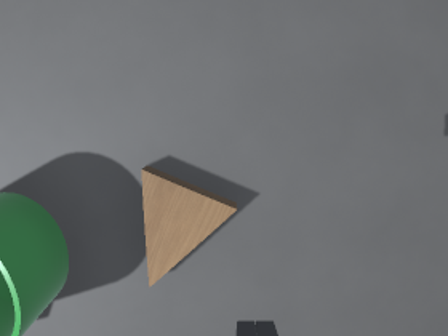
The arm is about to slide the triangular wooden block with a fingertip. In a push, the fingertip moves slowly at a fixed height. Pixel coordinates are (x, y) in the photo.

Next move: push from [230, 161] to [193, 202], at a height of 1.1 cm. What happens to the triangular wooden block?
It slides along with almost no turn.
